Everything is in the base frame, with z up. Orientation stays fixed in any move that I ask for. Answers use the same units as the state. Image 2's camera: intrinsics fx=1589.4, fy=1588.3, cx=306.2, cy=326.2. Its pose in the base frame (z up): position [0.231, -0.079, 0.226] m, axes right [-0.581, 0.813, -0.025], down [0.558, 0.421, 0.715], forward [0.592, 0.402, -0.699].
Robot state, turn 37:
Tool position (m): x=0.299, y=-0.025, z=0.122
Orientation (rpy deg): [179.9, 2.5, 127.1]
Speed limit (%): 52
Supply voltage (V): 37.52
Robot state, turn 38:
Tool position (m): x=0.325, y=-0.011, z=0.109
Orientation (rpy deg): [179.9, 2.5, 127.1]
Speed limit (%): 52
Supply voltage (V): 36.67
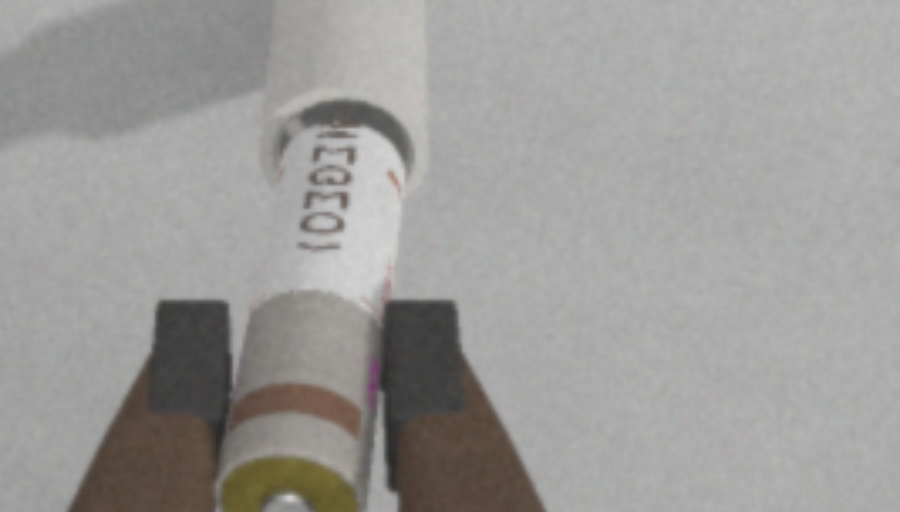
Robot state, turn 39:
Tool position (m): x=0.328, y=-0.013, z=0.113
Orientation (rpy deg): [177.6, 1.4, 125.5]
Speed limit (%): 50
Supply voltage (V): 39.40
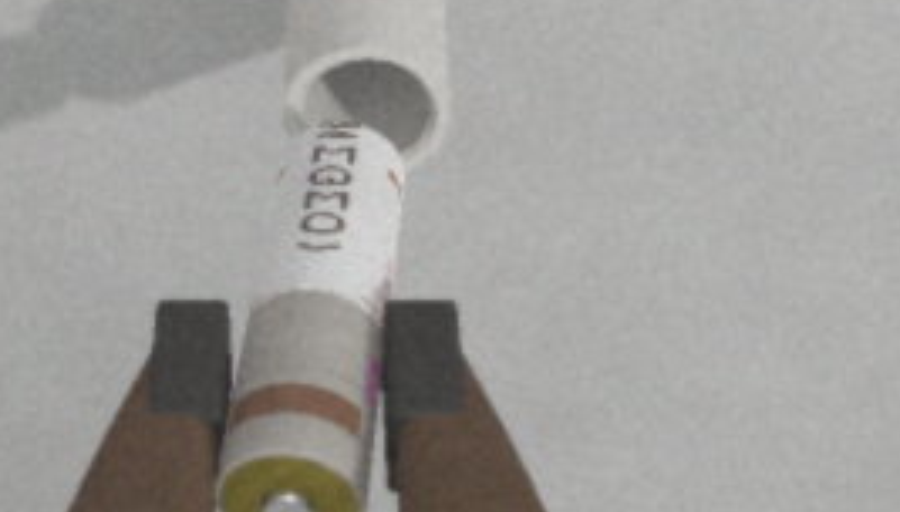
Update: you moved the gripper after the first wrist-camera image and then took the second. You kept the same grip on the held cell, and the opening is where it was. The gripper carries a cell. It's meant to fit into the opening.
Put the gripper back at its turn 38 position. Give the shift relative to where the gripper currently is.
x=-0.003, y=0.002, z=-0.004
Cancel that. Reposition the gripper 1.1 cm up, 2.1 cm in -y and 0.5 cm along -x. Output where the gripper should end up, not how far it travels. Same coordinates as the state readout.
x=0.323, y=-0.034, z=0.124
